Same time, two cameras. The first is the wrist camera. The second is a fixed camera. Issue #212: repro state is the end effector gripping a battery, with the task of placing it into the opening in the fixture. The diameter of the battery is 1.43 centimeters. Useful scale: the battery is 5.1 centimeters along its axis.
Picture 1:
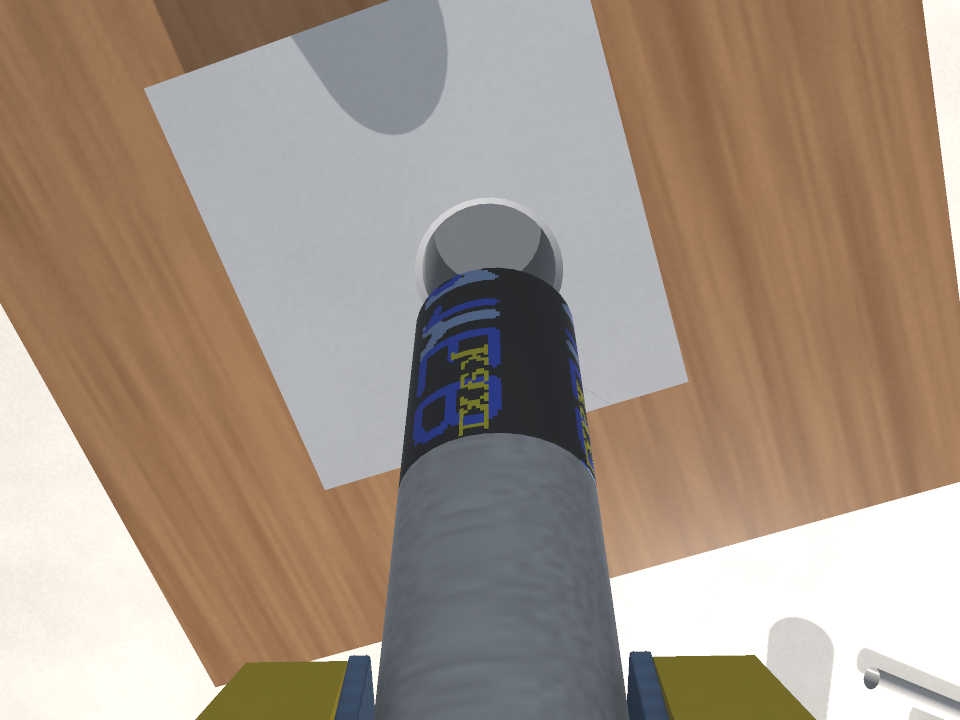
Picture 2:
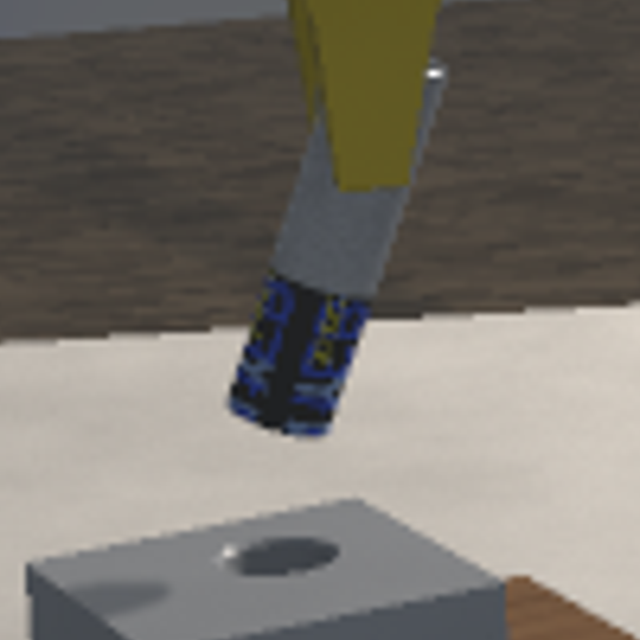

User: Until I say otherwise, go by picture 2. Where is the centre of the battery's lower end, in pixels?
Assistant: (276, 420)

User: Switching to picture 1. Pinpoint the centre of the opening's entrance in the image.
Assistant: (489, 272)

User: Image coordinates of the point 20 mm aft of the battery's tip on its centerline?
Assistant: (497, 504)

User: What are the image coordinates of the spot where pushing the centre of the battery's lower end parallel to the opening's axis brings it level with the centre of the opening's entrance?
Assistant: (491, 278)

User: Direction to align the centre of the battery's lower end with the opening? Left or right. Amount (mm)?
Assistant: 0.3 mm left

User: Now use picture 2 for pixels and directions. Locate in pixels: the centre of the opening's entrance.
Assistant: (277, 556)

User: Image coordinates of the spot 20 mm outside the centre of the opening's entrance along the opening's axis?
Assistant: (270, 413)

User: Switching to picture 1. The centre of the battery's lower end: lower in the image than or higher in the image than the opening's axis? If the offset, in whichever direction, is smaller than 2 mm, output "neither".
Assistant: neither

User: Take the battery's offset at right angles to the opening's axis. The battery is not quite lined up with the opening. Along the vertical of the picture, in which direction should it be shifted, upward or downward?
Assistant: Upward

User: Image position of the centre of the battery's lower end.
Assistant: (494, 330)

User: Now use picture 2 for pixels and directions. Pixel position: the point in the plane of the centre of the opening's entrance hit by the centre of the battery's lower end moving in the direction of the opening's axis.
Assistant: (282, 555)

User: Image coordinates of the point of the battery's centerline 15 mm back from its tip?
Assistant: (311, 313)

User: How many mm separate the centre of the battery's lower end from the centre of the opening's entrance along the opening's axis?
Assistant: 18.9 mm

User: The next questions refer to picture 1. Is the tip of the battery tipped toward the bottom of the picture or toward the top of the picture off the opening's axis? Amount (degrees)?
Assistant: 20.1° up

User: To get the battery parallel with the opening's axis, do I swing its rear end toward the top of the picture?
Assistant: yes
